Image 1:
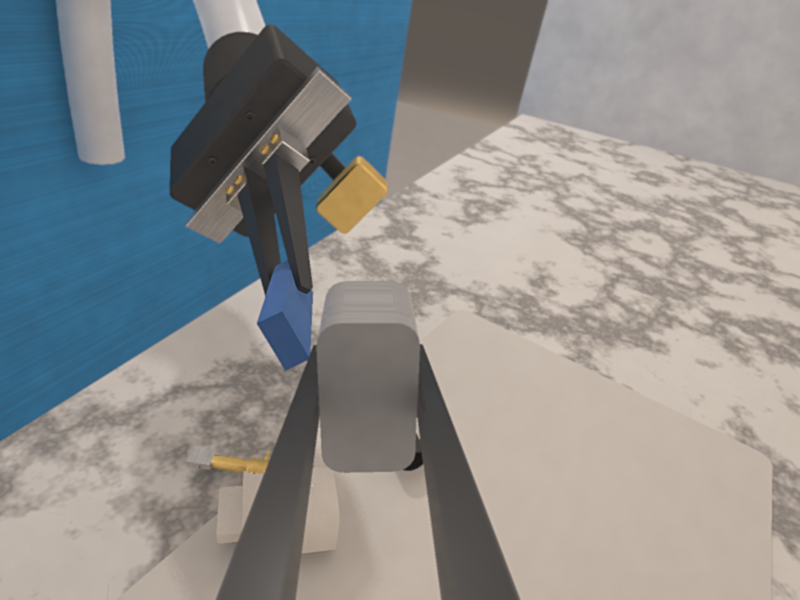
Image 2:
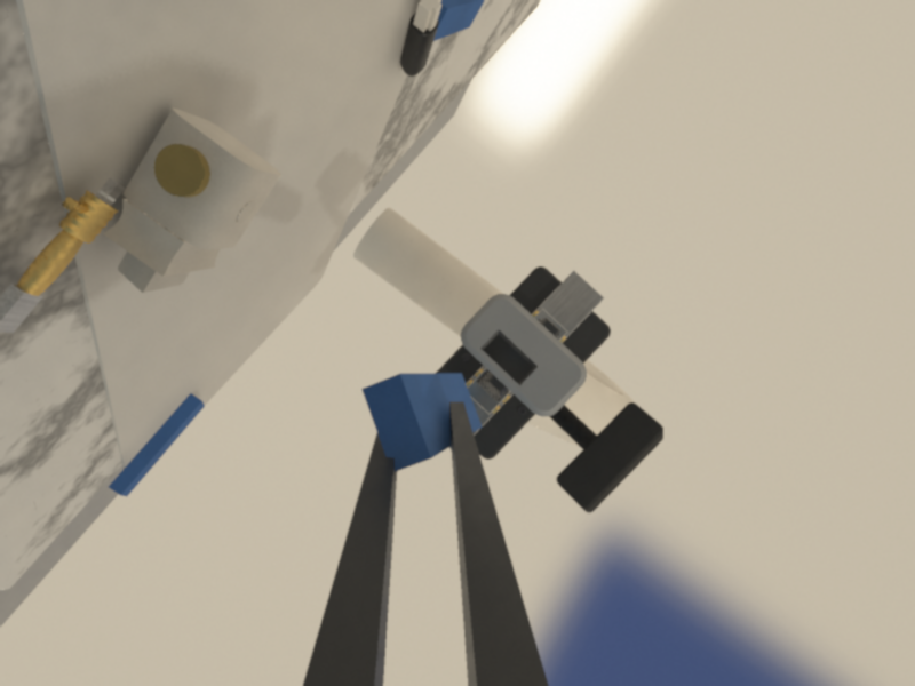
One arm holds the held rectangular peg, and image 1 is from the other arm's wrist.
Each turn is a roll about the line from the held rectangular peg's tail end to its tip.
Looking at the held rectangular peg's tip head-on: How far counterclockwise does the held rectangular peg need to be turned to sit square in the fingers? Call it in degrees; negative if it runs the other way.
21

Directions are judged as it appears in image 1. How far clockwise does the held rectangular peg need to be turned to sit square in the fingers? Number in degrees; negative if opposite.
-21

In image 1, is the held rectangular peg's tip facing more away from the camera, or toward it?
Toward

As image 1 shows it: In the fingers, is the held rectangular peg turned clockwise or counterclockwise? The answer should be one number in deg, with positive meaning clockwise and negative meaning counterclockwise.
21
